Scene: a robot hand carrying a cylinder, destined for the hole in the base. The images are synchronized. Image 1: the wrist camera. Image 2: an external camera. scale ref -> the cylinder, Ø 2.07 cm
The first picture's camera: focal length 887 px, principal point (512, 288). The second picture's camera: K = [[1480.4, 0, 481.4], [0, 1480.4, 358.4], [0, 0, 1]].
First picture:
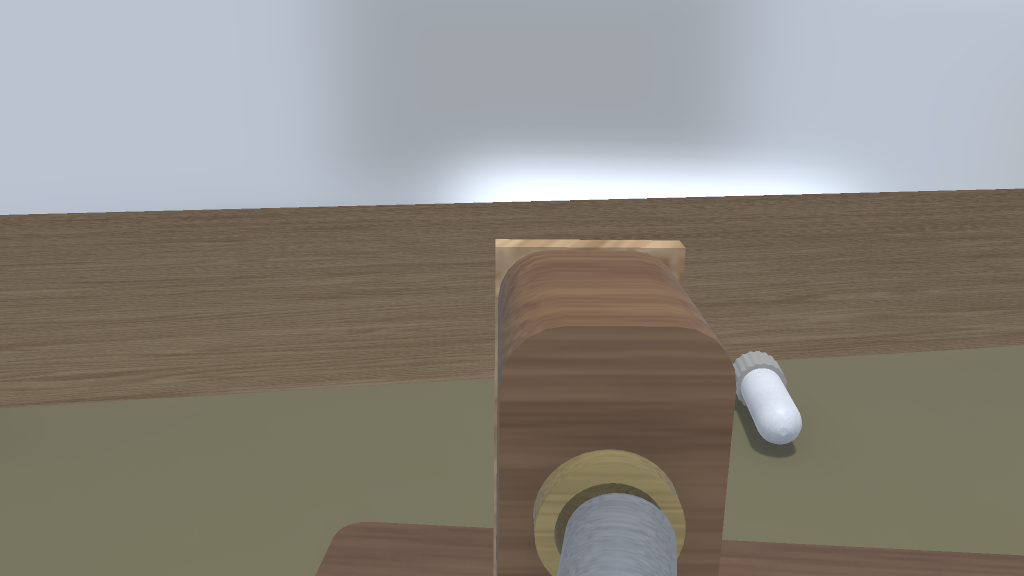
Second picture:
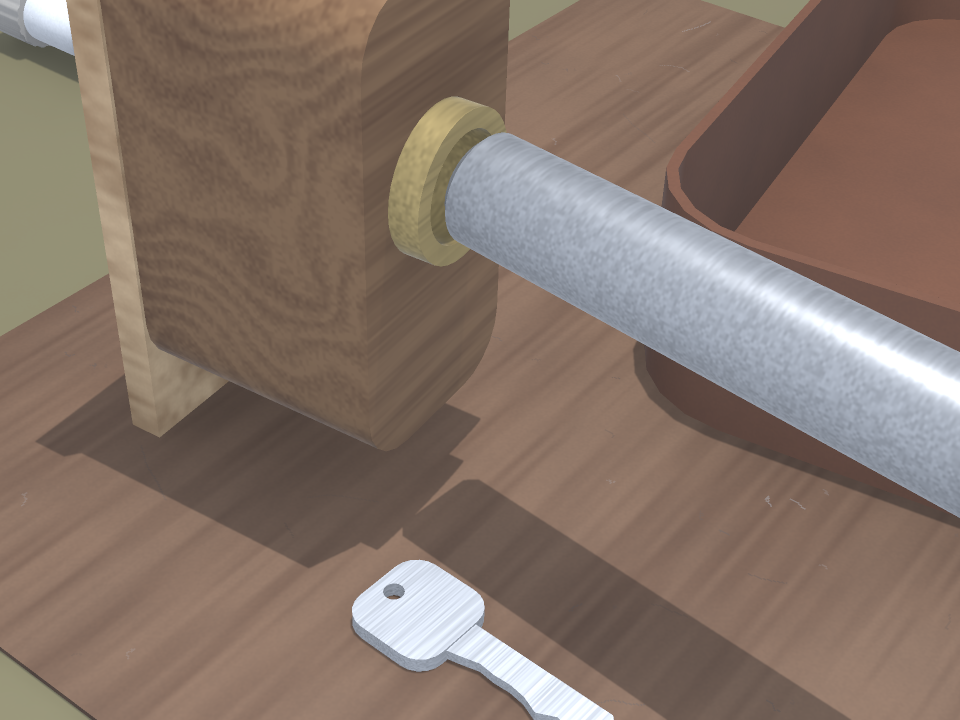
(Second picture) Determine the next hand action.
Swing the cylinder's rear end 6.4° up in the image and 8.0° away from the camera, pivoting on its leading end. Move the cylinder 1.2 mm down in the image and 1.2 mm towards the camera. Then guide it straight in.
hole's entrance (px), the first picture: (610, 532)
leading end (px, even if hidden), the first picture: (620, 536)
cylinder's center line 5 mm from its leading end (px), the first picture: (619, 551)
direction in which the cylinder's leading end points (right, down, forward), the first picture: [0.16, -0.30, 0.94]
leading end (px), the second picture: (477, 184)
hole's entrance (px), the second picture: (464, 187)
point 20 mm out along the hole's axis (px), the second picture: (564, 223)
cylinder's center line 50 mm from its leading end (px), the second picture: (714, 307)
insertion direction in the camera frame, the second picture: [-0.85, -0.35, 0.40]
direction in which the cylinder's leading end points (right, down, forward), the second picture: [-0.74, -0.44, 0.51]
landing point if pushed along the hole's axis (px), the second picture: (469, 181)
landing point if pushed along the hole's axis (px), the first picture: (619, 531)
